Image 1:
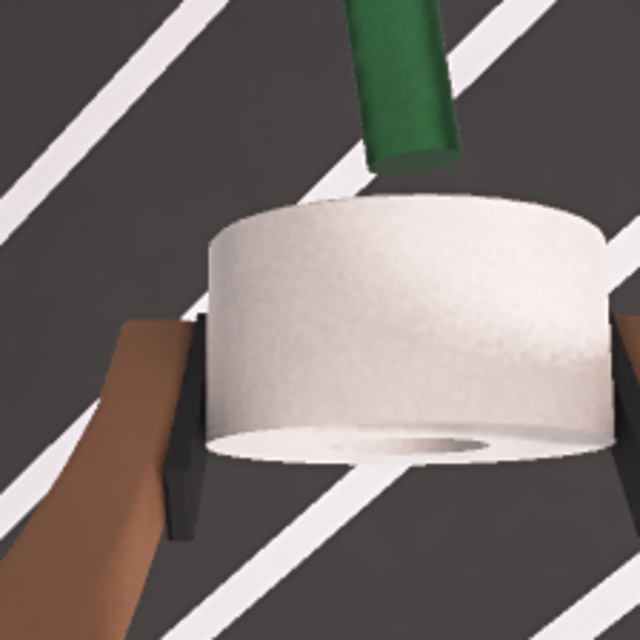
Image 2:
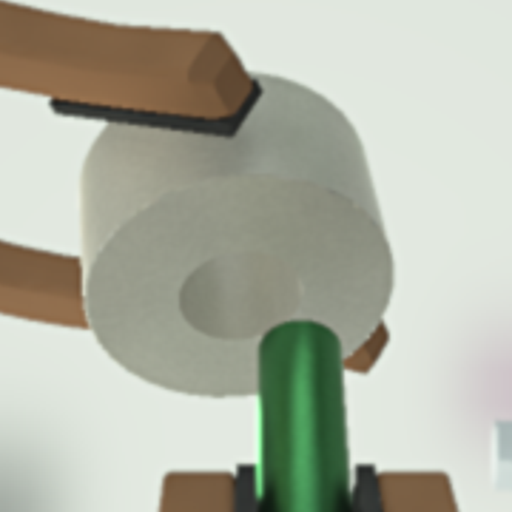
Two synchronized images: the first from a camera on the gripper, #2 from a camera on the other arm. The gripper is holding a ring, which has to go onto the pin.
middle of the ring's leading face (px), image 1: (405, 249)
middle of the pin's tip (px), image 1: (414, 162)
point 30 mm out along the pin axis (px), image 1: (456, 440)
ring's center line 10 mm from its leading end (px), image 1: (407, 346)
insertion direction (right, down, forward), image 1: [-0.14, -0.98, 0.15]
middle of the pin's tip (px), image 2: (300, 351)
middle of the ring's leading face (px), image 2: (240, 297)
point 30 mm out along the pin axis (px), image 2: (294, 203)
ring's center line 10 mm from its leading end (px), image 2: (232, 243)
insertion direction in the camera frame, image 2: [0.00, 0.71, -0.70]
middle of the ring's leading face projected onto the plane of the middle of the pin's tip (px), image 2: (240, 352)
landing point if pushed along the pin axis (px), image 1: (391, 150)
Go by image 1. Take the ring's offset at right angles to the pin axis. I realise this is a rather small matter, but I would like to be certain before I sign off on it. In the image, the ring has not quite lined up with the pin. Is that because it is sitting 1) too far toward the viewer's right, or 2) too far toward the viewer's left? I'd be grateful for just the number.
2
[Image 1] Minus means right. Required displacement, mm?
-2 mm
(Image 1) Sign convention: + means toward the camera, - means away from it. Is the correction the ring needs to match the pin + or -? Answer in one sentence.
The correction is -.
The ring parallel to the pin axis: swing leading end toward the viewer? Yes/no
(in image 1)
yes
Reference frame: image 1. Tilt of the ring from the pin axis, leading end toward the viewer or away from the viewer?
away
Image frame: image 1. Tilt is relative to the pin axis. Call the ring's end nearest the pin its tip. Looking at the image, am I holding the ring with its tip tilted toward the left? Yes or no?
No
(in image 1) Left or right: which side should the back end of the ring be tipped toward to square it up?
Right
